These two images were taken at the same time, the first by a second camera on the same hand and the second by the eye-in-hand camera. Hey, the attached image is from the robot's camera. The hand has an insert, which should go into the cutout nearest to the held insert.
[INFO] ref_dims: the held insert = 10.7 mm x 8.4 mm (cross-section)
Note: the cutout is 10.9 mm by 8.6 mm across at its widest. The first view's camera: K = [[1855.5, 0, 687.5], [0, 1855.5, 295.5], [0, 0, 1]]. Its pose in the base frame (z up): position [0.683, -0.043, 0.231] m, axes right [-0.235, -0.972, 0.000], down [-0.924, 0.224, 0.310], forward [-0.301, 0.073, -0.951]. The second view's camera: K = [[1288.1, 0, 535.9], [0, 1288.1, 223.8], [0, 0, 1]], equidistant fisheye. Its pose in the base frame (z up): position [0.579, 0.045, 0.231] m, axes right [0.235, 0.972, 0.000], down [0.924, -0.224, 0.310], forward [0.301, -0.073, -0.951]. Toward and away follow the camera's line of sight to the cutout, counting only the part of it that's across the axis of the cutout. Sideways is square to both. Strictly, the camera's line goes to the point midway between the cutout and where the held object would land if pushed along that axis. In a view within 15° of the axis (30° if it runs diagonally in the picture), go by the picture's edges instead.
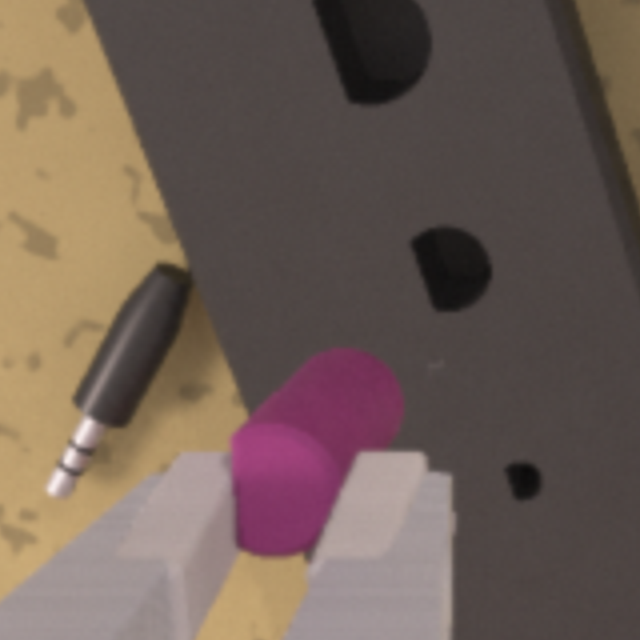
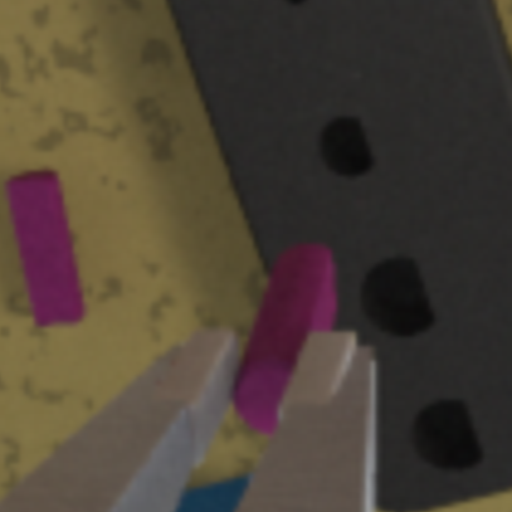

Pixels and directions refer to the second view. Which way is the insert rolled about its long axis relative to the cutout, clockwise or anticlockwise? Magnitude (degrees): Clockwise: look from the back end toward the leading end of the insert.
clockwise, 16.5 degrees
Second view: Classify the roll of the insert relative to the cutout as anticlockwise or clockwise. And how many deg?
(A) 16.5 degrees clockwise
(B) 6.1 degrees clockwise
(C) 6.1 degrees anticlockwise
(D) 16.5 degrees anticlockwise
A
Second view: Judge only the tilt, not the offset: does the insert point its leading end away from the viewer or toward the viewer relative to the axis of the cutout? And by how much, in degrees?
toward, 6.7 degrees
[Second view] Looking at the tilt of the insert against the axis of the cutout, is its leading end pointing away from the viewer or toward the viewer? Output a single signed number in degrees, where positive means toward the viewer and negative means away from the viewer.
6.7
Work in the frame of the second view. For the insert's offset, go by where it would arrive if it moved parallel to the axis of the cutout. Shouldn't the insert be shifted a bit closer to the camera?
Yes
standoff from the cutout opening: 54.0 mm
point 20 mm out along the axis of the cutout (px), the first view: [423, 323]
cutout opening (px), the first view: [446, 269]
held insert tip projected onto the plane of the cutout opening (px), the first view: [425, 238]
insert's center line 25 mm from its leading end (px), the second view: [283, 378]
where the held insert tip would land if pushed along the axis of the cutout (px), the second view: [363, 168]
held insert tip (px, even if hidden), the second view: [312, 276]
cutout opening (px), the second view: [349, 146]
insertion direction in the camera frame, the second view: [0.00, -0.31, 0.95]
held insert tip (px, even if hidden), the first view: [347, 403]
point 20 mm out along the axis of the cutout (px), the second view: [332, 178]
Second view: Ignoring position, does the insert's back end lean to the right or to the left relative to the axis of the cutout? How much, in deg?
right, 4.5 degrees
